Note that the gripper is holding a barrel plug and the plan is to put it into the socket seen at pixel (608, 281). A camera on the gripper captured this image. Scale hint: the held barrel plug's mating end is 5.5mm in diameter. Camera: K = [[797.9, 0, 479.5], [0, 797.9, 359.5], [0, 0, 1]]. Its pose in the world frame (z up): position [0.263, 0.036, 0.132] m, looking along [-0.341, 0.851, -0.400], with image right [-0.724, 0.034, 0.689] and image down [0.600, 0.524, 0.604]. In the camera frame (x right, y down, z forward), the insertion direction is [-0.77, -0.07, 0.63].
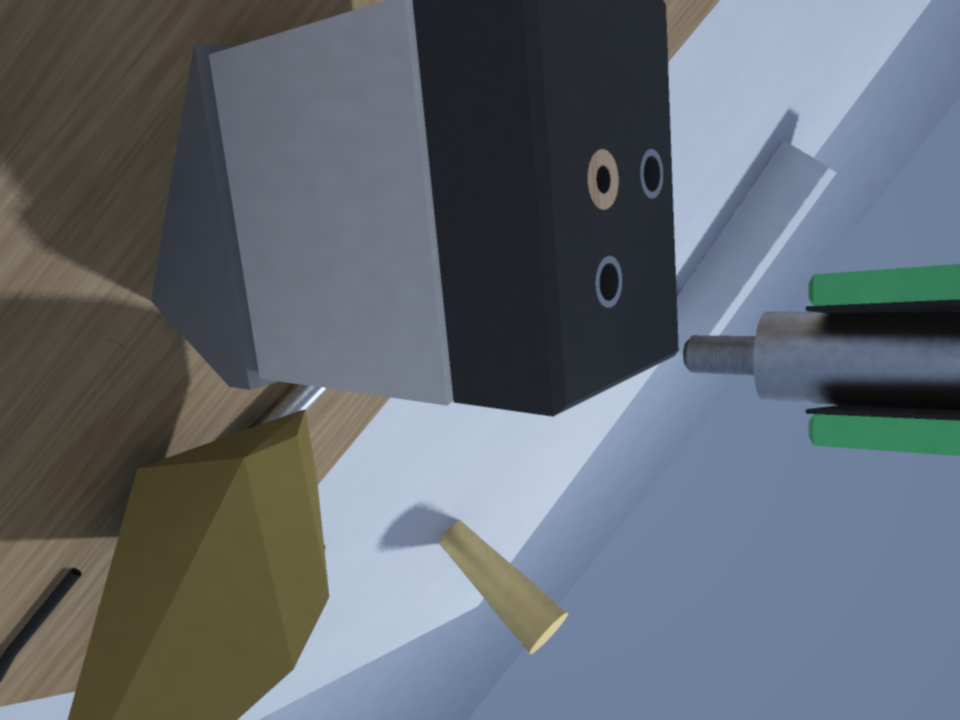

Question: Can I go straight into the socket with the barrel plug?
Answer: No. Tilt the barrel plug's rear end 2° toward the bottom of the picture and 6° toward the viewer, pivoting on its tip. Shift the barrel plug 10 mm toward the top of the picture and 1 mm away from the viewer. Then guide it straight in.
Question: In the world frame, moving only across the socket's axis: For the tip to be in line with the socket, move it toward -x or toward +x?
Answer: -x
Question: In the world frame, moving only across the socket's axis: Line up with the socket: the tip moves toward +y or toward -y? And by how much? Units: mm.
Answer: 5 mm -y
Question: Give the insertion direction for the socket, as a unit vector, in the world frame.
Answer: [0.30, 0.47, -0.83]
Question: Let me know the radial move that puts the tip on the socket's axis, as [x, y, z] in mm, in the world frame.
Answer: [-7.1, -5.3, -5.6]
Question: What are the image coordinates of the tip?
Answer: [687, 353]
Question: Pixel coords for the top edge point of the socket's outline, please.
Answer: [609, 262]
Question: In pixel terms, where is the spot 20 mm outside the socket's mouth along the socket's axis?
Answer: [732, 283]
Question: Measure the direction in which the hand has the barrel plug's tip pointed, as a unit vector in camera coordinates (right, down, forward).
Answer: [-0.84, -0.03, 0.55]
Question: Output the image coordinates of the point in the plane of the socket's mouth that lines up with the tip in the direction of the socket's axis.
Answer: [602, 347]
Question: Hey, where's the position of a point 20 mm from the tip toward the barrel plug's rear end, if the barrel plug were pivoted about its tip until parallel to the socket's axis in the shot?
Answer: [831, 364]
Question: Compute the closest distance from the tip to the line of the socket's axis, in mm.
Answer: 10
